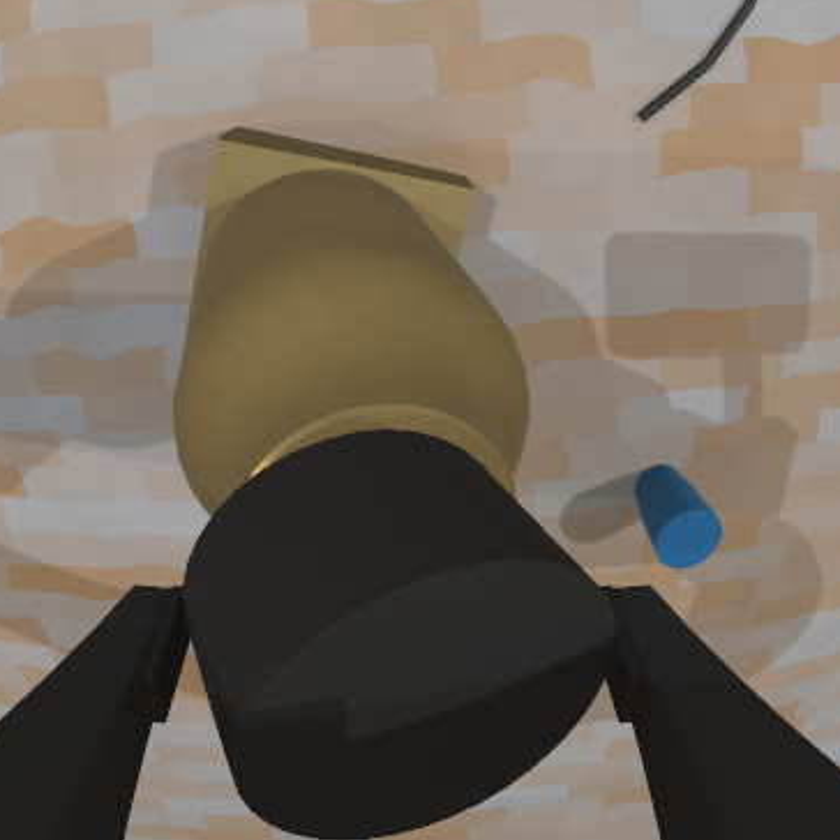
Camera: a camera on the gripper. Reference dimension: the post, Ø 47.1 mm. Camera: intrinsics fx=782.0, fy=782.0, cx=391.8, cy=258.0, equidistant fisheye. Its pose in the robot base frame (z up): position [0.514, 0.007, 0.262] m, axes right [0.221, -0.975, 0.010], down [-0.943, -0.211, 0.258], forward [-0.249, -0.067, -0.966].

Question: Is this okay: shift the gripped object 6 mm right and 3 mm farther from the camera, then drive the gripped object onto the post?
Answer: Not yet. Tilt the gripped object's rear end 13 degrees left and 3 degrees closer to the camera, pivoting on its leading end. Then make that move, and slide it straight on.

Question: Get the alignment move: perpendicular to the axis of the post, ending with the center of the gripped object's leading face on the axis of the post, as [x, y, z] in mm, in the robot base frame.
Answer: [-0.3, -6.2, -0.9]

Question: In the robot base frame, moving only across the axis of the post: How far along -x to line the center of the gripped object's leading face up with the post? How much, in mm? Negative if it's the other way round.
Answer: 0

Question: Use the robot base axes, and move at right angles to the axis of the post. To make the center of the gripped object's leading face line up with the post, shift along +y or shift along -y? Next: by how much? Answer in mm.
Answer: 6 mm -y

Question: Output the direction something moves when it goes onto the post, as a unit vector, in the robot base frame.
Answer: [0.00, 0.15, -0.99]

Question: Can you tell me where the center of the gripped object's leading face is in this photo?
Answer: [353, 577]

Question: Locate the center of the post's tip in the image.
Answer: [380, 532]

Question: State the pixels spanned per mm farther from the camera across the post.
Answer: 4.7

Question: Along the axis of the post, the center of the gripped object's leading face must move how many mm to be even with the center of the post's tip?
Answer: 13 mm

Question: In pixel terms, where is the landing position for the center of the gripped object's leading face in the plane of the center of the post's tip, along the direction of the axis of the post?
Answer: [343, 527]
